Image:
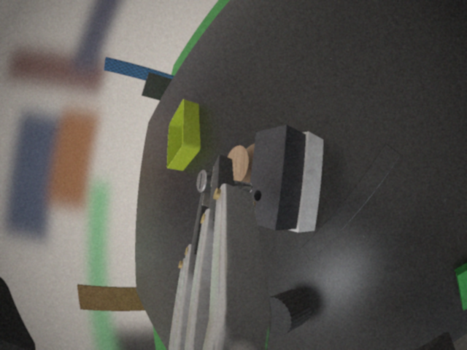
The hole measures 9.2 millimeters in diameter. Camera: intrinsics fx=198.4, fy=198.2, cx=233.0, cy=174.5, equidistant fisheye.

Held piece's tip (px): (249, 187)
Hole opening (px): (257, 195)
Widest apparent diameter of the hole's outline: 11 px
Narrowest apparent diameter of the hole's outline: 7 px
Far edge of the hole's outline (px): (254, 195)
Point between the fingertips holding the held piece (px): (215, 177)
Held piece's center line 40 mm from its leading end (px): (201, 181)
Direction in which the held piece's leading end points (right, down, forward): [0.84, 0.14, 0.52]
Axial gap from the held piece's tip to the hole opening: 12 mm
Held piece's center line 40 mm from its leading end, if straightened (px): (202, 180)
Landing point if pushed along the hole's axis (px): (261, 189)
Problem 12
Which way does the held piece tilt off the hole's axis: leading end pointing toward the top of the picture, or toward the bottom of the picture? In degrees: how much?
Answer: 0°
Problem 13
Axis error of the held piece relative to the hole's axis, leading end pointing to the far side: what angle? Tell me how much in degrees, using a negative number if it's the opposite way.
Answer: -2
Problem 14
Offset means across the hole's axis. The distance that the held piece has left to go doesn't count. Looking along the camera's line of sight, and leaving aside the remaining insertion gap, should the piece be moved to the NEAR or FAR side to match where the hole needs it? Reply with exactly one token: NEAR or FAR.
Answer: FAR
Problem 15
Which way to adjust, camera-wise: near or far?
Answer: Far.
